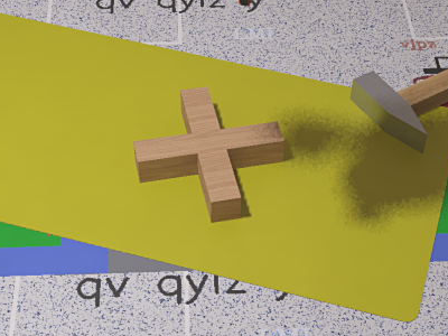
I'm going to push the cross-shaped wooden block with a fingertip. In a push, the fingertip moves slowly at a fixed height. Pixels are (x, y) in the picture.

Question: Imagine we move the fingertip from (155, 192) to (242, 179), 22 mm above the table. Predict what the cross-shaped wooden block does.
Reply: It slides, and turns counterclockwise by about 30° (seen from above).
